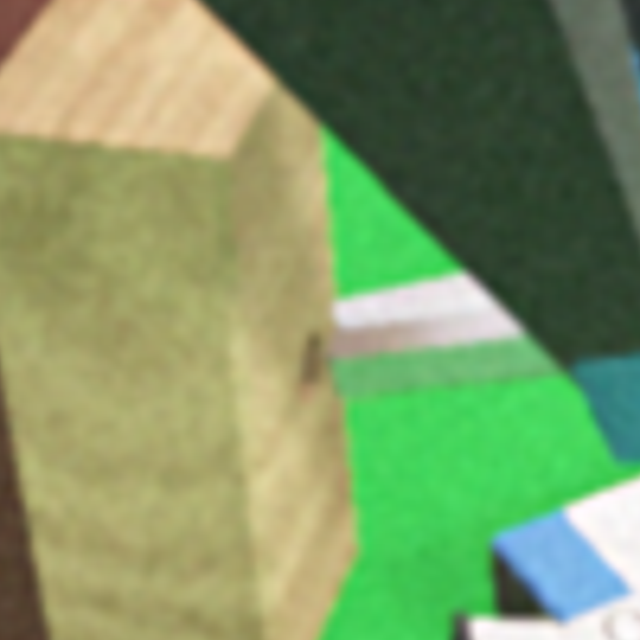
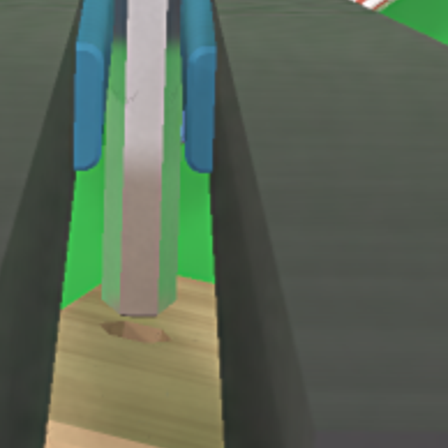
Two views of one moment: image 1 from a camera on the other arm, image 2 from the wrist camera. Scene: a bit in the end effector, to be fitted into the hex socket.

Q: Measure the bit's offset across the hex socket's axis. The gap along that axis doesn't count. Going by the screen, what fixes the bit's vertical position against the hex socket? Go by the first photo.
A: Bring it lower
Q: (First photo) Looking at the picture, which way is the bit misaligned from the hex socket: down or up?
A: Up
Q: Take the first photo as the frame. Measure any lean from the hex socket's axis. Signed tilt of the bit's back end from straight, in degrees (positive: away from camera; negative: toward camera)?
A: -5°
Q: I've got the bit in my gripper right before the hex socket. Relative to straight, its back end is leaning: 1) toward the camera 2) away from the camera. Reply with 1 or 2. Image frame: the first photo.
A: 1
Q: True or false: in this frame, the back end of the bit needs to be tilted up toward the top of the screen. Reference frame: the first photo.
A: False
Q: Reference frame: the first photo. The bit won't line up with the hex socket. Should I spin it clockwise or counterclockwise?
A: Spin it 15° clockwise.
